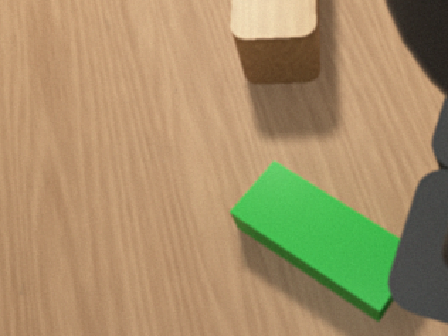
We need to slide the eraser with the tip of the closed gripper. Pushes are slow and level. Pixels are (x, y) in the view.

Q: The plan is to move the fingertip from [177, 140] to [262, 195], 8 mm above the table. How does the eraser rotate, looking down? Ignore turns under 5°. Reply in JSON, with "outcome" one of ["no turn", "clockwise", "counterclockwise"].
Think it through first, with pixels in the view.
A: In the view, it goes mostly right.
The center of mass is at [324, 239].
The push's line passes through the center of mass.
Pushing right, through the center of mass, slides it with almost no turn.
Answer: {"outcome": "no turn"}
